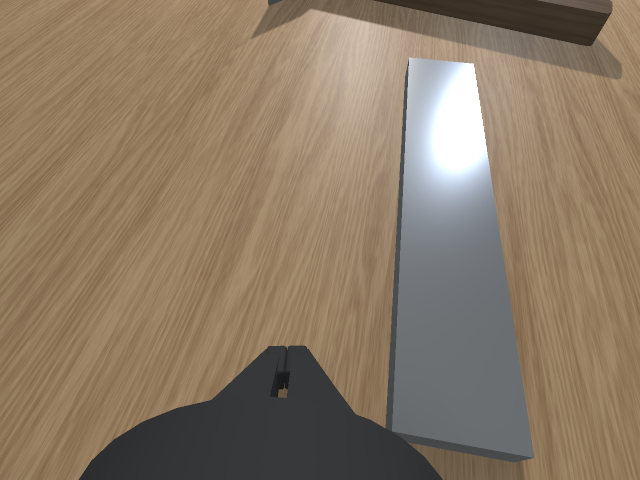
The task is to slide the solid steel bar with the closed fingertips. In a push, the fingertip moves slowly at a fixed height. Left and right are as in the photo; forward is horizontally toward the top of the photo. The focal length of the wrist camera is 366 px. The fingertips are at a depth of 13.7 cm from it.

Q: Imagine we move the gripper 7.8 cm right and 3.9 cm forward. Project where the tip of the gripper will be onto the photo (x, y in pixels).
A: (469, 266)

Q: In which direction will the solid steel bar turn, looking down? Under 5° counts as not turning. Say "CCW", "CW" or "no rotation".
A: CCW
